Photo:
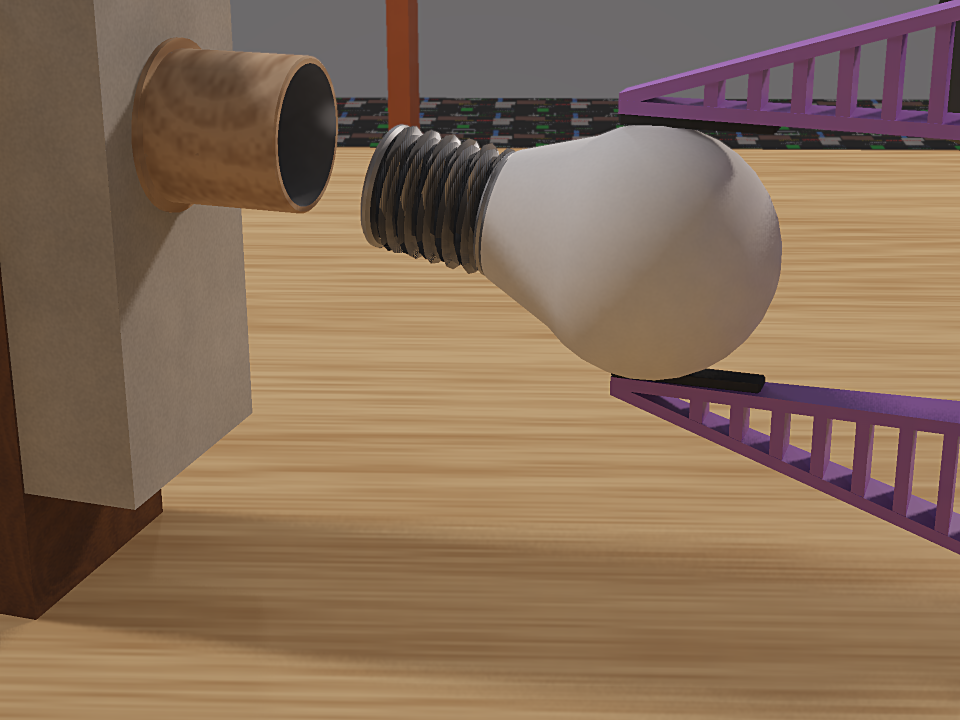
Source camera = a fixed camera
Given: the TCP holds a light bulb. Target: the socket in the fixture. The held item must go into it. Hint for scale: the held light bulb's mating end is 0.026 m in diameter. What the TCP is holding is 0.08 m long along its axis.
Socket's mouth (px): [307, 135]
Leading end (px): [386, 185]
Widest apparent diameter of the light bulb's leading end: 118 px
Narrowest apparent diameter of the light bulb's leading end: 43 px
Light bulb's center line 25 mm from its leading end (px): [501, 214]
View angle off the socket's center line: 66.2°
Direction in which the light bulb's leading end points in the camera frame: [-0.92, -0.26, 0.29]
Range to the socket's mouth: 33.1 cm
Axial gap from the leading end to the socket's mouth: 9.0 mm
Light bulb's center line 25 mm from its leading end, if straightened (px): [505, 194]
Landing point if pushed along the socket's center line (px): [344, 181]
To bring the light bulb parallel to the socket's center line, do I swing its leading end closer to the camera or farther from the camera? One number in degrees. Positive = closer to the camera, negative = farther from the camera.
+0.8
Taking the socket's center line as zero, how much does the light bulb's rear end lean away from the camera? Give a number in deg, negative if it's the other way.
-0.8
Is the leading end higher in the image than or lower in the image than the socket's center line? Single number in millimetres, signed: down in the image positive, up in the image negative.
+8.4
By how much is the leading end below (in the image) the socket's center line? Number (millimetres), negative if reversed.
+8.4
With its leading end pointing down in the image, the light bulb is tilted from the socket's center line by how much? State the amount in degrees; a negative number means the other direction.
-8.7
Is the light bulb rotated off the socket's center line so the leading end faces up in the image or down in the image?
Up
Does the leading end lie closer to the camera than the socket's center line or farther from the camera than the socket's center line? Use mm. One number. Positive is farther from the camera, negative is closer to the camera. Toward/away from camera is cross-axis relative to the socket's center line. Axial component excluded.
+19.7
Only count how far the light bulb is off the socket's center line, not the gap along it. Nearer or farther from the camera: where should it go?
nearer
